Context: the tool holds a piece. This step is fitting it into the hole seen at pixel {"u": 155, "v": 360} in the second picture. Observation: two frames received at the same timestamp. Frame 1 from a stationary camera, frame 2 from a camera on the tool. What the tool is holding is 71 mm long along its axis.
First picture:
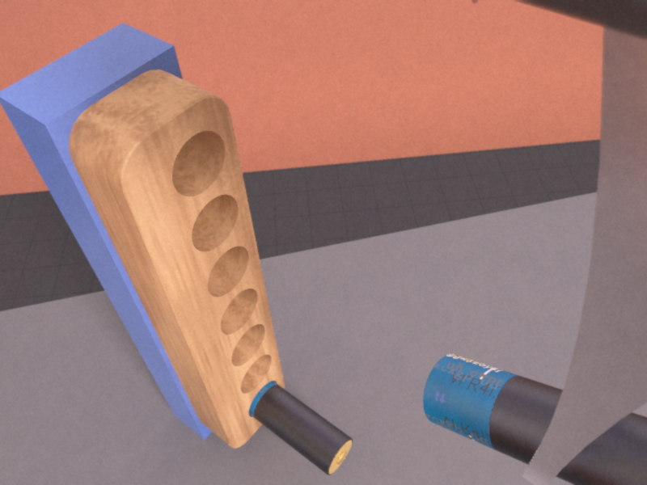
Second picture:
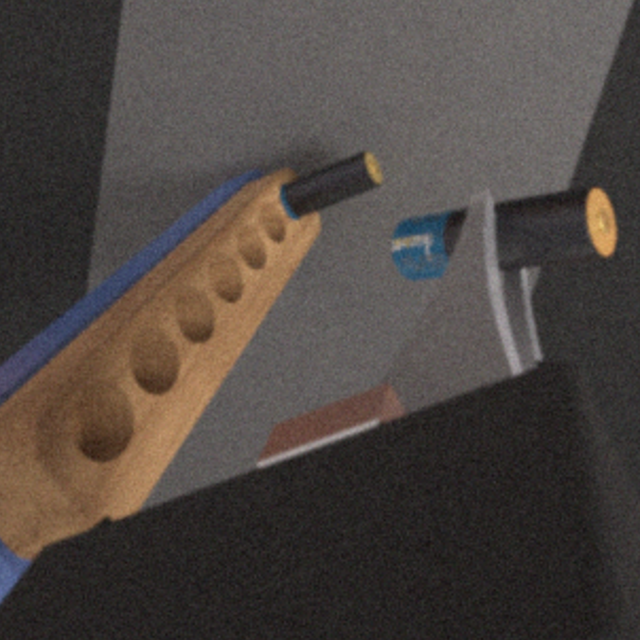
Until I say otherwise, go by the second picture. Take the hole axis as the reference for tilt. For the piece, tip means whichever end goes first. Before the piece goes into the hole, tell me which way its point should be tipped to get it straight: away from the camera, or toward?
Toward
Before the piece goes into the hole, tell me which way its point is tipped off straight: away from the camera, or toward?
Away
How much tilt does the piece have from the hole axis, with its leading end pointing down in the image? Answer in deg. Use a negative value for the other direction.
-10
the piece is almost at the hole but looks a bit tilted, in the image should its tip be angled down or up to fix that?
its tip should be angled down.
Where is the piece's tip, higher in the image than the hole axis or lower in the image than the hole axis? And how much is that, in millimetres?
higher, 4 mm
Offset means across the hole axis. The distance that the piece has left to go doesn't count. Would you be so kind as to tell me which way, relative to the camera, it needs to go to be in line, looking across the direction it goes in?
Toward the camera
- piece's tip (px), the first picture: [443, 388]
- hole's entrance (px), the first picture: [215, 223]
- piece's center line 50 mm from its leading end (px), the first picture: [620, 455]
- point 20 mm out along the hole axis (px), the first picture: [258, 249]
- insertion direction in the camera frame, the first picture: [-0.79, -0.45, 0.42]
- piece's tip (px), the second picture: [411, 248]
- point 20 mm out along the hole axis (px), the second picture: [207, 340]
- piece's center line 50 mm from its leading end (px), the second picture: [540, 230]
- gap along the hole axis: 93 mm
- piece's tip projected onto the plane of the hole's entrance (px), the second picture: [175, 341]
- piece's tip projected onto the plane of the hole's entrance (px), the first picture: [219, 246]
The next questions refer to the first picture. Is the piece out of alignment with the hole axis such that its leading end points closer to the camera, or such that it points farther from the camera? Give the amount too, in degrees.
farther, 23°
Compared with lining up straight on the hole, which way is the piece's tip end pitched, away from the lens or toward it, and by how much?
Away from the lens, 23°
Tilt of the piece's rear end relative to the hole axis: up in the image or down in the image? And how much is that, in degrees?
up, 11°
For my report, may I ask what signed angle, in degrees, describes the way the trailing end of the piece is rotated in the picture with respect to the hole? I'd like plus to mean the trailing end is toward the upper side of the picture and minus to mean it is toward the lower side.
+11°
